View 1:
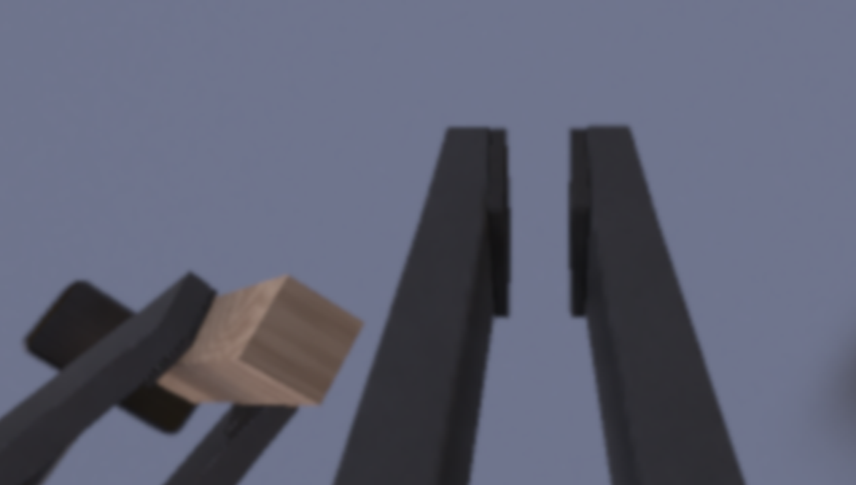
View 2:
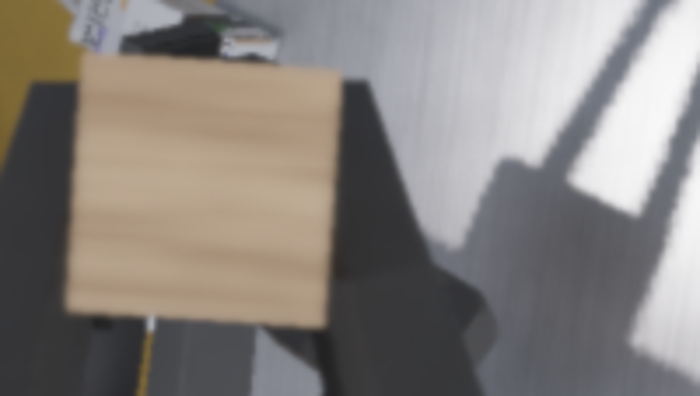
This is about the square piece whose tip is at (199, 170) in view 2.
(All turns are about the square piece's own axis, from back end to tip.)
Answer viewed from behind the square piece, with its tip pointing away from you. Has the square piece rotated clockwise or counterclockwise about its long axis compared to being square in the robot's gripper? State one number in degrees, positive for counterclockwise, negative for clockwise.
-4.2
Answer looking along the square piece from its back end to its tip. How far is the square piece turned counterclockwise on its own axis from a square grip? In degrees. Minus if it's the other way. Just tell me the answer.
-4.2
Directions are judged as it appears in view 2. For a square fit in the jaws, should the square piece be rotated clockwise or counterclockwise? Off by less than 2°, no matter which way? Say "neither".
Counterclockwise
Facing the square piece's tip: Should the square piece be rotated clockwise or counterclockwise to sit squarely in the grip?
Clockwise
